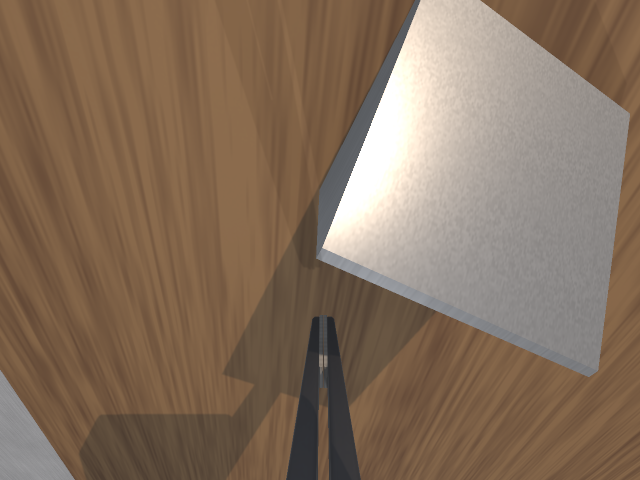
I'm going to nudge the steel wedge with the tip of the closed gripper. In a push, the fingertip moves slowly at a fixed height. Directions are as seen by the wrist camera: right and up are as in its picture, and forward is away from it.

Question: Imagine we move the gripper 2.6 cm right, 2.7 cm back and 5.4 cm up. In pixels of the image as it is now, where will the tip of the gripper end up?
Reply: [441, 125]

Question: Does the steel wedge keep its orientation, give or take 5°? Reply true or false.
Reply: false

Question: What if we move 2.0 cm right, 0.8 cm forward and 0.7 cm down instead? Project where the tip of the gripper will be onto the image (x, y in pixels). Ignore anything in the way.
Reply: [378, 337]

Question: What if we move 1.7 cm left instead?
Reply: [272, 324]

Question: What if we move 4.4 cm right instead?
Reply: [455, 324]

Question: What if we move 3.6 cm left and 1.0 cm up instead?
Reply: [216, 295]

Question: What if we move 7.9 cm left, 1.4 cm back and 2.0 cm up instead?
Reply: [36, 268]
